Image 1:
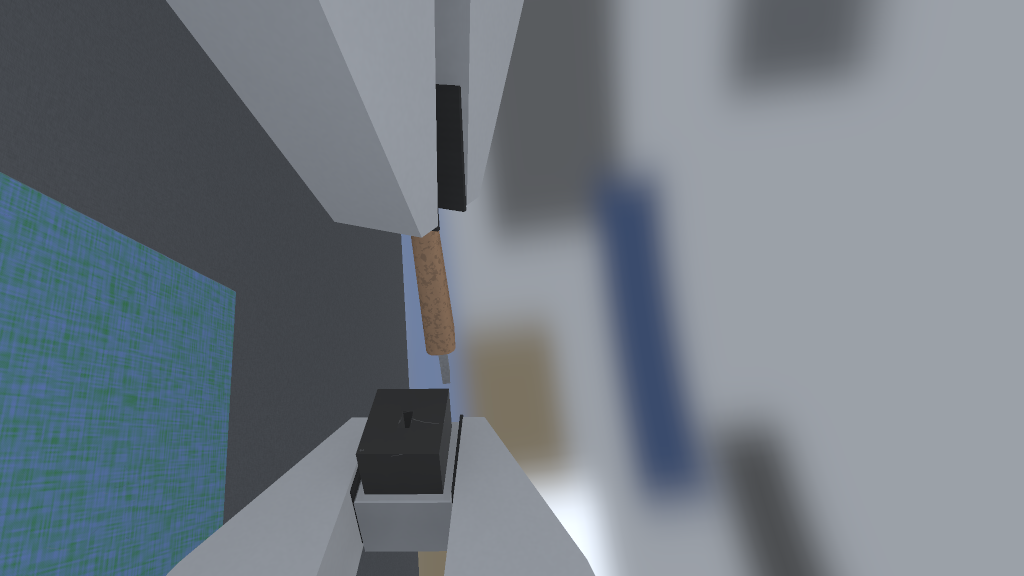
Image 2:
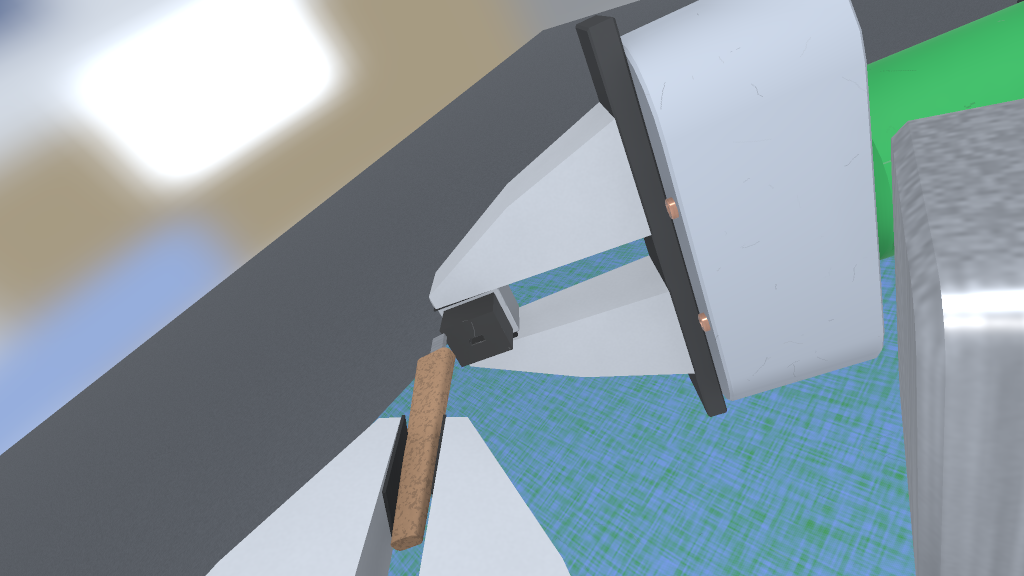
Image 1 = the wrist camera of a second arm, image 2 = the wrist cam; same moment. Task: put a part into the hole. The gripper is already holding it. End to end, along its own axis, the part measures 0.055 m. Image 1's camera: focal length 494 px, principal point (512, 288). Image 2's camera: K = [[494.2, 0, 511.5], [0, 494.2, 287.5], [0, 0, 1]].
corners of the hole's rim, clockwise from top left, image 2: (468, 340), (482, 335), (485, 340), (471, 345)
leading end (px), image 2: (440, 337)
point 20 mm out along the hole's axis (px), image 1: (392, 324)
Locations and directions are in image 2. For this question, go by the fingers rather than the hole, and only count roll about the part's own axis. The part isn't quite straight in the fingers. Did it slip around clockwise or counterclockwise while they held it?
It slipped around counterclockwise, 30 degrees.
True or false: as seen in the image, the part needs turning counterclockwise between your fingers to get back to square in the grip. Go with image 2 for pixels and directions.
False
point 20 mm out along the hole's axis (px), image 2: (472, 390)
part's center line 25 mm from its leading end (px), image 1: (428, 256)
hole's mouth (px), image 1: (405, 418)
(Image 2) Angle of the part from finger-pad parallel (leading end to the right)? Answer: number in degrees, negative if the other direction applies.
-1
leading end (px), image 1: (446, 377)
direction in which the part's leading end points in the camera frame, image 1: [0.05, 0.87, 0.49]
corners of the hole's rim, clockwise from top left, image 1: (402, 410), (413, 410), (409, 427), (398, 427)
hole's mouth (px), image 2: (476, 340)
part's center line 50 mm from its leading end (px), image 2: (411, 513)
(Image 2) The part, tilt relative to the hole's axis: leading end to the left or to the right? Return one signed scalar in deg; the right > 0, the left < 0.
-1
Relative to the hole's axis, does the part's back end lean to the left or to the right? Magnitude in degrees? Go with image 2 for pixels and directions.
right, 1 degree
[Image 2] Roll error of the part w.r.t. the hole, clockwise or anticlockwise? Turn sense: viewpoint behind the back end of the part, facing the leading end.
anticlockwise
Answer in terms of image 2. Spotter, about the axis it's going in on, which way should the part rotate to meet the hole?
Clockwise
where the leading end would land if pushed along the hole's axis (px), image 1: (447, 390)
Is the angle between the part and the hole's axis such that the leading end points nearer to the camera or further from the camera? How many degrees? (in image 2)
nearer, 3 degrees
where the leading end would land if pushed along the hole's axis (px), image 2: (441, 330)
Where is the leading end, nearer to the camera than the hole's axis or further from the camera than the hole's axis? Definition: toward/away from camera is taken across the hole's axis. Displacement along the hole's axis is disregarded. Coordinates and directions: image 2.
nearer
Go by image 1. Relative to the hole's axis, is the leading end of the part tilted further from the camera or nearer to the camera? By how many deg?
nearer, 1 degree
